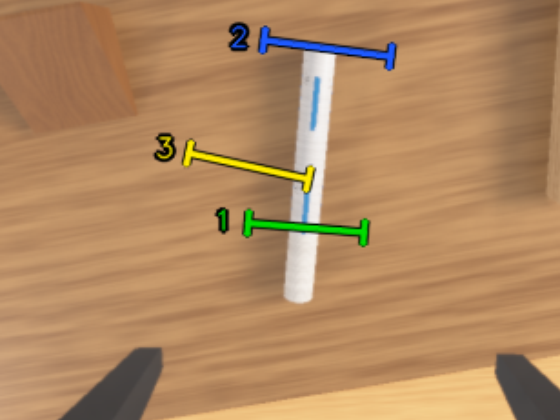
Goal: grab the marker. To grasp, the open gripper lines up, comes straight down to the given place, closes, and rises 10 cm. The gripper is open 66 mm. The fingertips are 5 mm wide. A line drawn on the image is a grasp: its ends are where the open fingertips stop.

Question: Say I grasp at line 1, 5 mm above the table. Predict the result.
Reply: It's held firmly, and lifts cleanly.
